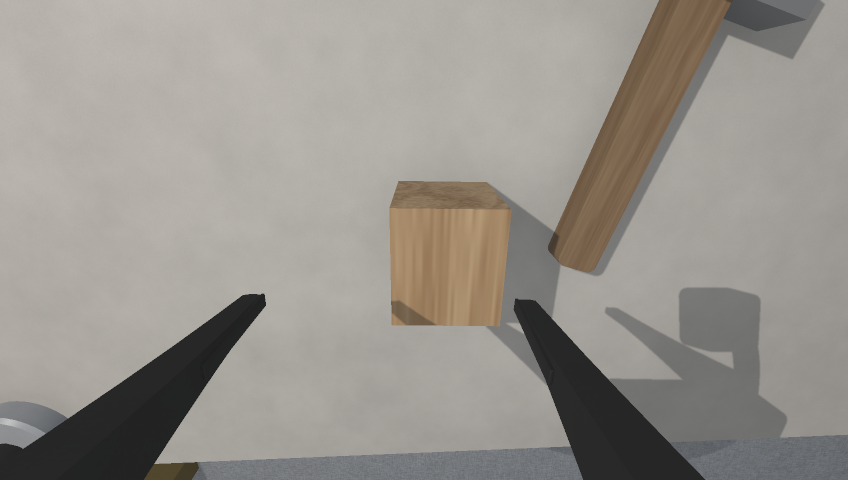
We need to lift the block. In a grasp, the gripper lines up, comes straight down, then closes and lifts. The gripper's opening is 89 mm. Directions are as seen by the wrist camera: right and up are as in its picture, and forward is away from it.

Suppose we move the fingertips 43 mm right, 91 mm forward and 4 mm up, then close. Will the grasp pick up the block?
No.

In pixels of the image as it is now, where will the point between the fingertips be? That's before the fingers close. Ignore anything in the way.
(474, 268)

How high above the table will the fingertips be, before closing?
39 mm

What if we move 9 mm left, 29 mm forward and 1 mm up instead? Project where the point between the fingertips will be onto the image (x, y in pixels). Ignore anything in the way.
(375, 287)

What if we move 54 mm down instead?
(390, 451)

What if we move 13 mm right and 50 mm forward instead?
(425, 284)

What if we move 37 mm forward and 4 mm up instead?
(397, 278)

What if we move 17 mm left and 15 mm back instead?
(333, 309)

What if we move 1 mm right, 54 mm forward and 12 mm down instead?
(403, 306)

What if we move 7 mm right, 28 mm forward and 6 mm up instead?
(413, 276)

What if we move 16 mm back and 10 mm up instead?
(385, 277)
